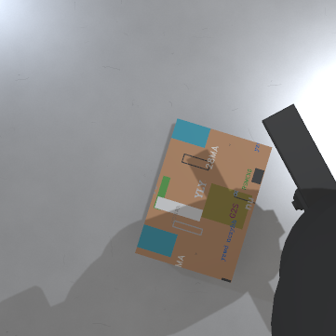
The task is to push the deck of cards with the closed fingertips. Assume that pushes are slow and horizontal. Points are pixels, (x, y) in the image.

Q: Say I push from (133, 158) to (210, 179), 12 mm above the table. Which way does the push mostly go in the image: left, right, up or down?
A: right

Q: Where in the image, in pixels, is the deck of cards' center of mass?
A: (205, 198)

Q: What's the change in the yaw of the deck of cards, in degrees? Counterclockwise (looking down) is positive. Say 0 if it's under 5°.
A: -20
